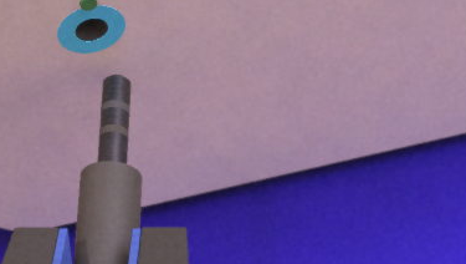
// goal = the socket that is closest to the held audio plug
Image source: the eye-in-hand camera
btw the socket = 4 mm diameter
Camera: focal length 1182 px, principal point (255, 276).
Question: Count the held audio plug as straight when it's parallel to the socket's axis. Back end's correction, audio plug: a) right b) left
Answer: a
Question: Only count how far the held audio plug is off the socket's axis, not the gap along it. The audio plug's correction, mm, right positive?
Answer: -1.2 mm
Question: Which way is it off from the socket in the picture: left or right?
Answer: Right
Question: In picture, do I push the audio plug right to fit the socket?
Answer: No
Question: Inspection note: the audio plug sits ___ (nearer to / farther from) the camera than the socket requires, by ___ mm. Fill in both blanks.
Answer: Farther from, 8.1 mm
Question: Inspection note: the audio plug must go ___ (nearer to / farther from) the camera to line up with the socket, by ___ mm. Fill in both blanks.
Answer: Nearer to, 8.1 mm
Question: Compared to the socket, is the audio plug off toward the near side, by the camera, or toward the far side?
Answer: Toward the far side, 8.1 mm.
